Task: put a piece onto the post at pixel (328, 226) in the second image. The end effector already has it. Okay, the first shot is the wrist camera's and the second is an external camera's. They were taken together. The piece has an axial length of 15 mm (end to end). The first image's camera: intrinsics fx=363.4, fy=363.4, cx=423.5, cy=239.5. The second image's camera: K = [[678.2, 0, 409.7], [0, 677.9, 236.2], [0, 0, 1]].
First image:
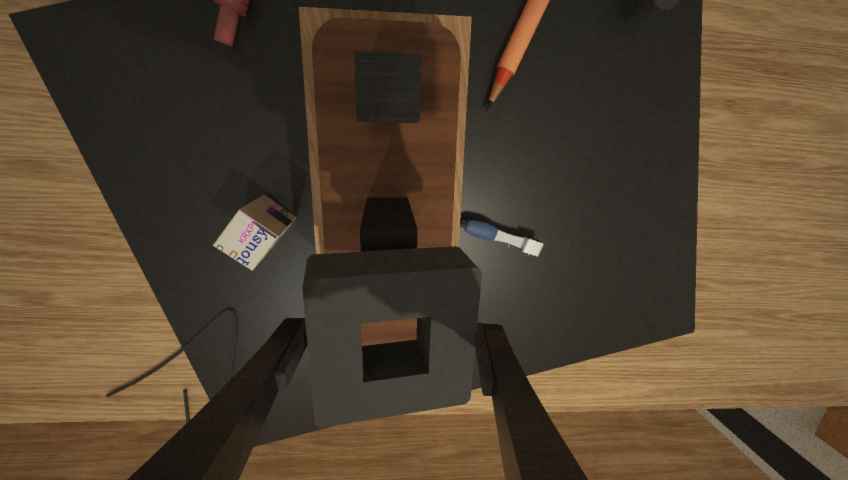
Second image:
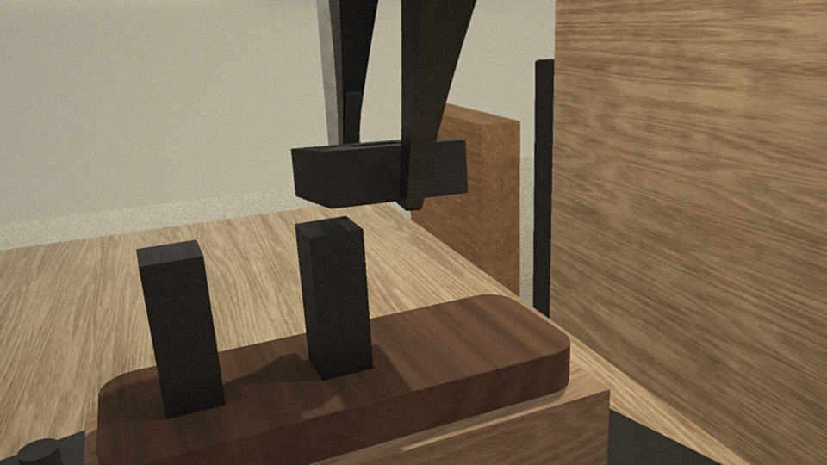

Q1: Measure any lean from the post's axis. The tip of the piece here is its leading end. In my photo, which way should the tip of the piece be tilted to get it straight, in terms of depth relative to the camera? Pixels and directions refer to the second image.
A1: Away from the camera
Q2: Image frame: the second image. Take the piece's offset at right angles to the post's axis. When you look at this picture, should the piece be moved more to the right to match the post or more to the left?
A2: left
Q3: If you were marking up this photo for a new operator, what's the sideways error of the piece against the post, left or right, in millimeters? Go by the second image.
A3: Right, 15.6 mm
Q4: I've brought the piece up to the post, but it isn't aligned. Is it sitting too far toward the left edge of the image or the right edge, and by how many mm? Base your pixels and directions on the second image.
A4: The right edge, 15.6 mm
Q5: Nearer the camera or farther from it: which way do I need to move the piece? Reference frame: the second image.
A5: Nearer the camera.
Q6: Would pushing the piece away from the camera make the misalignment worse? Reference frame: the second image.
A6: Yes
